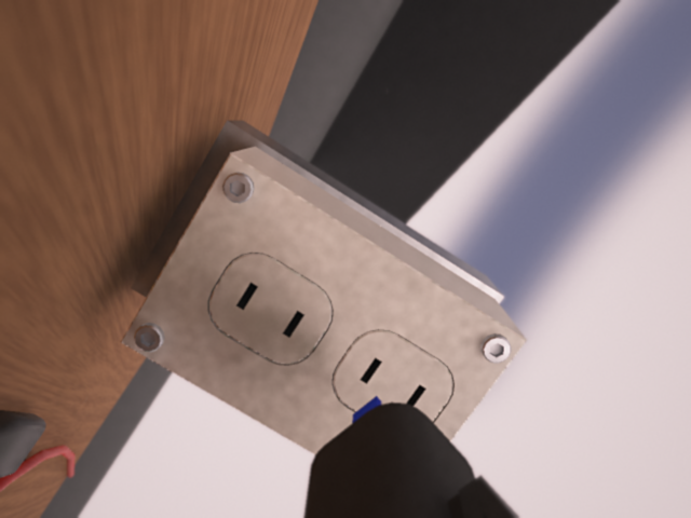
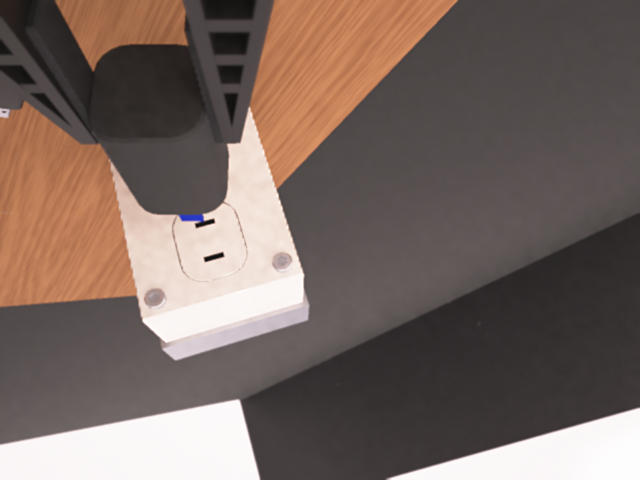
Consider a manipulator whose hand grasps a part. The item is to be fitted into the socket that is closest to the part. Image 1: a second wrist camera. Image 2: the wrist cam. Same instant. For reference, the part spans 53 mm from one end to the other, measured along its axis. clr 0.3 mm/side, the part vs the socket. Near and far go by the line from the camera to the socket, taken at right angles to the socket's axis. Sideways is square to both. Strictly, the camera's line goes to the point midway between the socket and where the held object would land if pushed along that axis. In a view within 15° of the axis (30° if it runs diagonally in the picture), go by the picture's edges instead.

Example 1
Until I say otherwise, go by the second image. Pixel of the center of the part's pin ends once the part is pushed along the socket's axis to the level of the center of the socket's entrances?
(207, 231)
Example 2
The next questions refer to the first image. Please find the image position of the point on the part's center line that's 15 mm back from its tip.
(391, 472)
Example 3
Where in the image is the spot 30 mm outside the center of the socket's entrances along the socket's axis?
(402, 450)
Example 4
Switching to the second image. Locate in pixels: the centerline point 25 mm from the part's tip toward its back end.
(176, 157)
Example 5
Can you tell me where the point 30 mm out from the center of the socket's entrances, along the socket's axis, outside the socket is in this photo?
(193, 200)
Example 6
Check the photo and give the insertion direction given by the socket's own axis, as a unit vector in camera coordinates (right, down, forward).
[-0.04, 0.37, 0.93]
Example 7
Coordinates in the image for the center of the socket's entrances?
(209, 240)
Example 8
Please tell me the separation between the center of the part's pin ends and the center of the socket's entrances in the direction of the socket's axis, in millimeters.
24.5
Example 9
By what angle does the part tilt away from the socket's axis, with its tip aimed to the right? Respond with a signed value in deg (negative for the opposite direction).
0.5
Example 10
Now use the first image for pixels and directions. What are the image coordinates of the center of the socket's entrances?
(393, 384)
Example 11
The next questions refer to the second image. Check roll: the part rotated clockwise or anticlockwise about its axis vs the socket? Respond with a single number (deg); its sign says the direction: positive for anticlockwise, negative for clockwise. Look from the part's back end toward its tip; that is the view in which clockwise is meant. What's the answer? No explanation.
-16.4
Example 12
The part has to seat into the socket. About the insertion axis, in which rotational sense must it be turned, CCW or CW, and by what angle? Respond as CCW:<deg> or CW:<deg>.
CCW:16.4
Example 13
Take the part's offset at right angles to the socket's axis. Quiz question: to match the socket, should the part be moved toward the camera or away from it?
Toward it
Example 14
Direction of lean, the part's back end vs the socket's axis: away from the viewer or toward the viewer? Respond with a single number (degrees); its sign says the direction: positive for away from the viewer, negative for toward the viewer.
0.0
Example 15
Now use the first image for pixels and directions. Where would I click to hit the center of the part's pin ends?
(387, 428)
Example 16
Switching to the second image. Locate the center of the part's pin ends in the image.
(194, 199)
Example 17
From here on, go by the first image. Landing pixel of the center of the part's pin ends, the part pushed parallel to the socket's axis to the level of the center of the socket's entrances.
(382, 378)
